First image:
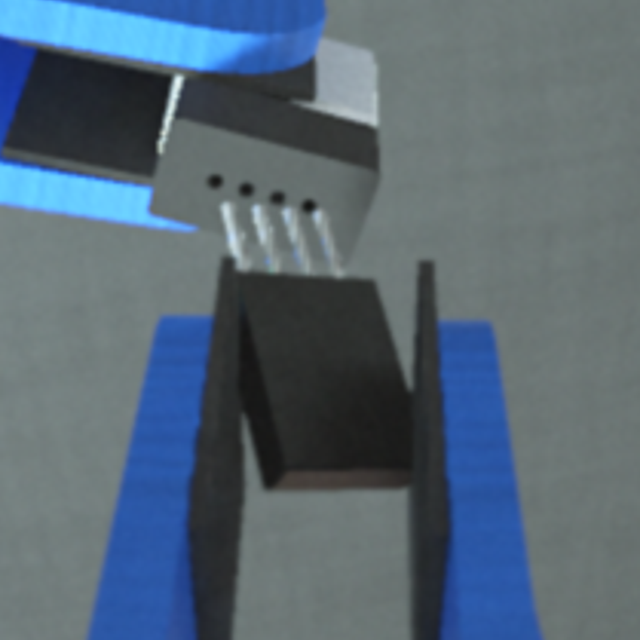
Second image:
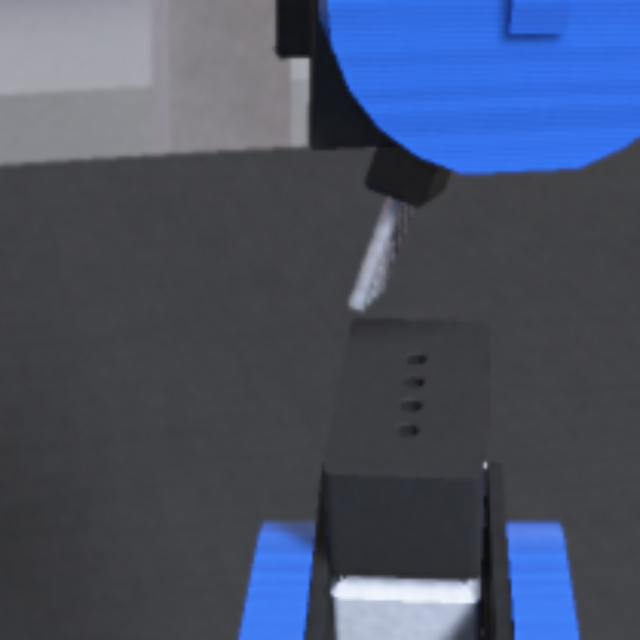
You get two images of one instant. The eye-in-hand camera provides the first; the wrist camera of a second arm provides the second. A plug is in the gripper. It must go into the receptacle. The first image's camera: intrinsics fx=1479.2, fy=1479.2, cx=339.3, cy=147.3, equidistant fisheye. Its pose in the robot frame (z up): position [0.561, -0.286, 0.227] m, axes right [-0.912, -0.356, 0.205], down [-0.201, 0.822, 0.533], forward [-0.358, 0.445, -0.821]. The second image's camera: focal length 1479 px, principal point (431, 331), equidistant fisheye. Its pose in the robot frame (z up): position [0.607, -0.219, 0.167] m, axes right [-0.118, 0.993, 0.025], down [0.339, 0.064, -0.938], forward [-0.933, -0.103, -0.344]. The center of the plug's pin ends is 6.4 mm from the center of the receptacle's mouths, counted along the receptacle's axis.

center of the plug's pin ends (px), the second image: (366, 297)
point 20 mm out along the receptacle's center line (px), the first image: (250, 345)
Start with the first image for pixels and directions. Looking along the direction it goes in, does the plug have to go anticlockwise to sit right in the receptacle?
Yes
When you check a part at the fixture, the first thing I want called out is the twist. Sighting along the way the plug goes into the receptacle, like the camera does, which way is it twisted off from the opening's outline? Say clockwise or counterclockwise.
clockwise
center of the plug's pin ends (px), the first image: (275, 209)
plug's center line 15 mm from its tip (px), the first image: (323, 386)
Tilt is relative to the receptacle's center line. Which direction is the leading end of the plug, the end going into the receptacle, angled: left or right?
left
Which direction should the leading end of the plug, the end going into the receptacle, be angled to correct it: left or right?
right
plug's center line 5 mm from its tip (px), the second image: (395, 219)
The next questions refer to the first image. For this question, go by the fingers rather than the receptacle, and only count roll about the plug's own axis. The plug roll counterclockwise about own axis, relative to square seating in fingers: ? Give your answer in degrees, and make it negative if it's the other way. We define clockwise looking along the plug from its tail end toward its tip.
-27
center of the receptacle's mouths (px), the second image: (412, 392)
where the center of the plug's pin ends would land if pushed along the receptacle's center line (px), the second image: (368, 386)
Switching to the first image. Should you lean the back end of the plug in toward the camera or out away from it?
toward
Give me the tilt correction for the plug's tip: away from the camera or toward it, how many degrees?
Away from the camera, 24°
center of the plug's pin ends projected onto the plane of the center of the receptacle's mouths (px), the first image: (278, 167)
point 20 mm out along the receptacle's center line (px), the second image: (409, 89)
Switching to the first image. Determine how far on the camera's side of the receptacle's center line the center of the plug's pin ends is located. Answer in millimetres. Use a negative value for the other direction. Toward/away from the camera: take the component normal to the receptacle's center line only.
+3
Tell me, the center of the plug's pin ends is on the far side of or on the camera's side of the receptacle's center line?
camera's side
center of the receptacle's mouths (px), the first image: (262, 194)
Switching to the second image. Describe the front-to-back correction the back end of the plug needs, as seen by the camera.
Leaning toward the camera
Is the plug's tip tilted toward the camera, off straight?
Yes.
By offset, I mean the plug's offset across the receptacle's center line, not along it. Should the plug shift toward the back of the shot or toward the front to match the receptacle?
Toward the front
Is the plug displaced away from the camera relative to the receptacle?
Yes
